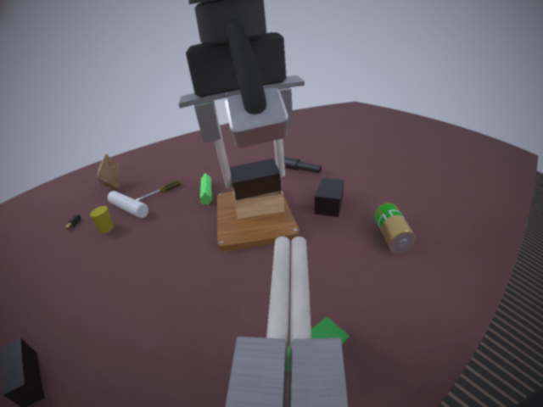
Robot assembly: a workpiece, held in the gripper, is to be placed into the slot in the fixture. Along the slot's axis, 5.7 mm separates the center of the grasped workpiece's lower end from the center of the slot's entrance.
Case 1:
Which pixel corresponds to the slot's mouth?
[257, 191]

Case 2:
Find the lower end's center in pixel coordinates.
[256, 187]

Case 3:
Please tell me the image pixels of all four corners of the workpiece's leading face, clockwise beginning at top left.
[233, 184], [275, 175], [281, 190], [236, 200]

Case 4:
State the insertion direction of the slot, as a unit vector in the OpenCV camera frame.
[0.07, 0.86, 0.51]

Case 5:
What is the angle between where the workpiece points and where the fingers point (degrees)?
0

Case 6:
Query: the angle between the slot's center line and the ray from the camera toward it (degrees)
62

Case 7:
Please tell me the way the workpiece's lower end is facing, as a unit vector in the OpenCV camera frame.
[0.08, 0.72, 0.69]

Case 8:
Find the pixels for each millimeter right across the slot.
0.7

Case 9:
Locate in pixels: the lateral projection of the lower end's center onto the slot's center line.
[256, 187]

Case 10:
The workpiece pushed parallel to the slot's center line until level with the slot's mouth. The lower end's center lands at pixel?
[257, 191]

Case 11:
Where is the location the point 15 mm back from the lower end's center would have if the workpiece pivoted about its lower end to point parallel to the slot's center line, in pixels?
[255, 177]

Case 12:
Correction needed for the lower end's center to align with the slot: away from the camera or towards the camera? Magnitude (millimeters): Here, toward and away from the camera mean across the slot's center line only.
Unclear from this view: probably between 6 mm towards and 6 mm away. I'd look again from closer, or from another side.

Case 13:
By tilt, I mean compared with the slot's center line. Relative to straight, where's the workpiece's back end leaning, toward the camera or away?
It's leaning toward the camera.

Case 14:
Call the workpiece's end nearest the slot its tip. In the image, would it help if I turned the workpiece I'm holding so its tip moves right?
No

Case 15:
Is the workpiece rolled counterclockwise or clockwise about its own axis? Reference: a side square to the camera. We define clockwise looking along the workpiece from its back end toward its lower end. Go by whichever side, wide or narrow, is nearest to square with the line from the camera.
counterclockwise
